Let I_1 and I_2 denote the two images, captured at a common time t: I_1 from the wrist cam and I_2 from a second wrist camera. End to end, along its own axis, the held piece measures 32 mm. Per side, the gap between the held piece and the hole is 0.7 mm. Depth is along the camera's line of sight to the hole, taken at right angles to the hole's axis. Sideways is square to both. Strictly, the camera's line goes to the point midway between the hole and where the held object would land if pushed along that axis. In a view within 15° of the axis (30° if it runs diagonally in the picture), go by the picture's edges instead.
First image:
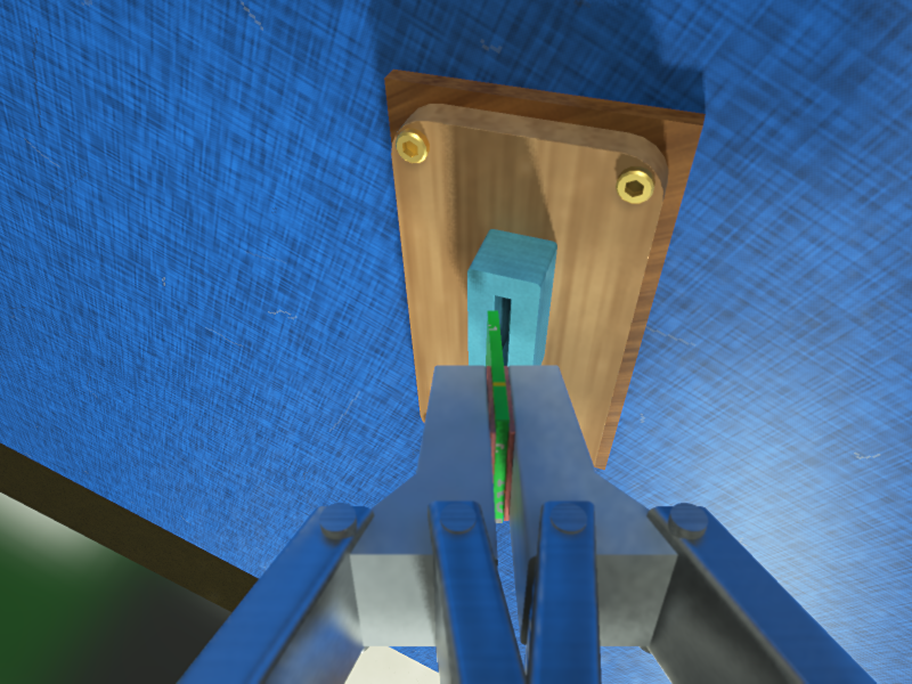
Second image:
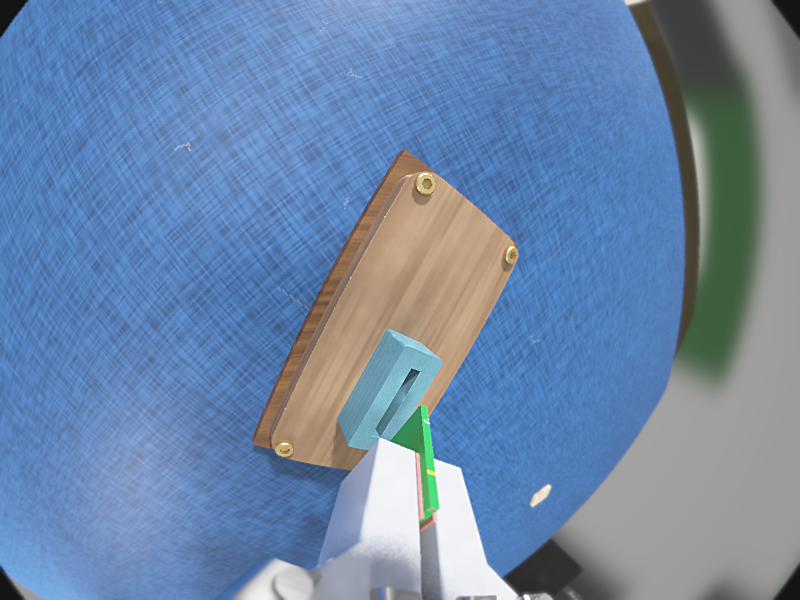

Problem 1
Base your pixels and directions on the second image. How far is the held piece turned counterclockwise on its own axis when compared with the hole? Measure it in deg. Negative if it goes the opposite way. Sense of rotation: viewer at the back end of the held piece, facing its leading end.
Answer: +1

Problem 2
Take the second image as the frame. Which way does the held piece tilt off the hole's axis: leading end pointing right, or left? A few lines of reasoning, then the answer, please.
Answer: Leading end at (400, 433)
10 mm back along its center line: (400, 459)
If it were straight, that would be at (416, 456)
The difference has a component of 14.4 px left
At about 3.88 px/mm, that's 14.4 / 3.88 = 3.7 mm
Its back end leans asin(3.7 / 10) = 22° that way, so its leading end points right
Final answer: right

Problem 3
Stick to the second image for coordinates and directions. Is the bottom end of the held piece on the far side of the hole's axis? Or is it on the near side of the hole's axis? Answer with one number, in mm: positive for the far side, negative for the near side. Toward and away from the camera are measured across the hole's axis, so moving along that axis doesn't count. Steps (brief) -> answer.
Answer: The second image: leading end at (400, 433), hole at (395, 405)
The first image: leading end at (490, 359), hole at (500, 339)
Let g be the gap along the axis, d the offset away from the second image's camera, and s the offset to the right in the second image
s ≈ -3.6 mm
In the second image it looks 7.4 mm out along the axis: 0.68 g + 0.73 d + 0.02 s = 7.4
In the first image it looks 4.6 mm out along the axis: 0.76 g - 0.21 d + 0.62 s = 4.6
Solving: g = 9.4 mm, d = 1.5 mm
Final answer: +1.5

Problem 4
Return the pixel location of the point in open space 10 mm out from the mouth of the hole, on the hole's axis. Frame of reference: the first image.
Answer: (486, 373)

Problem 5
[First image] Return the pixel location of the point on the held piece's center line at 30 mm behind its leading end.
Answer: (498, 466)

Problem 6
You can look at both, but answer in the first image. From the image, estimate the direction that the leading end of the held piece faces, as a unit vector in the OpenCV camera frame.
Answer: [0.00, -0.57, 0.82]

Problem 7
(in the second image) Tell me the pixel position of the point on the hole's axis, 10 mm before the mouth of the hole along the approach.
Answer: (409, 424)

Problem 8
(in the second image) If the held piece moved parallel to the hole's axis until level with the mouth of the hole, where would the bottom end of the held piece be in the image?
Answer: (387, 414)

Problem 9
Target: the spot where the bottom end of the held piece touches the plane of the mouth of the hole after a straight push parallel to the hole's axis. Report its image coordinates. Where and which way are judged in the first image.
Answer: (504, 328)

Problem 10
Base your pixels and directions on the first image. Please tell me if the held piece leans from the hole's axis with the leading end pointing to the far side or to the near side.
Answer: far side
